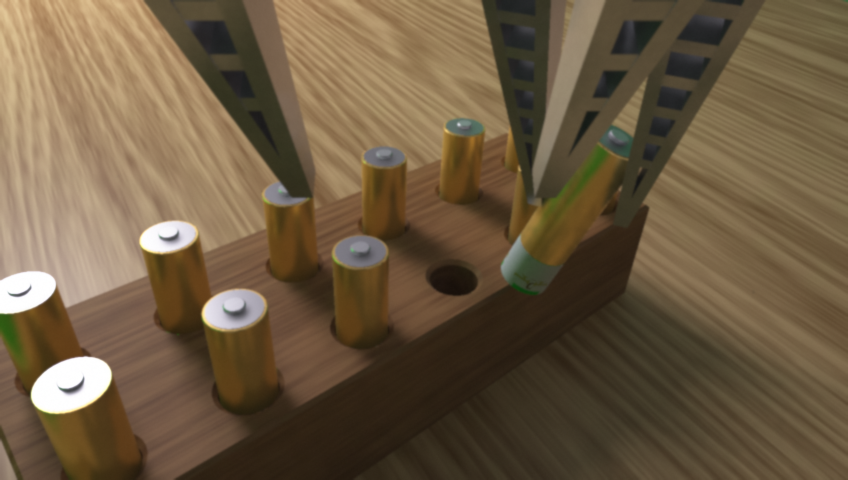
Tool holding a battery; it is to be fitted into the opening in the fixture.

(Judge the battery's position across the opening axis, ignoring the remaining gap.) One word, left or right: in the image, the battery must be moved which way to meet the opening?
left
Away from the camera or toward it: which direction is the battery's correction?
Away from the camera.
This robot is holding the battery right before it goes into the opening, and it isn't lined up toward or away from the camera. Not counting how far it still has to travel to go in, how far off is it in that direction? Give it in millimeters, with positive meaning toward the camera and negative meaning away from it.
+5.9 mm
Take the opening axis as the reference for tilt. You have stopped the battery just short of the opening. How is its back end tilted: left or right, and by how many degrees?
Right, 19°
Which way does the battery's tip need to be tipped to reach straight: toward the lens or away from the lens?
Toward the lens, by 4°.
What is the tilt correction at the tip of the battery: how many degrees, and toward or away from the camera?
4° toward the camera
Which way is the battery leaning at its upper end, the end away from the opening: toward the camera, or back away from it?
Toward the camera
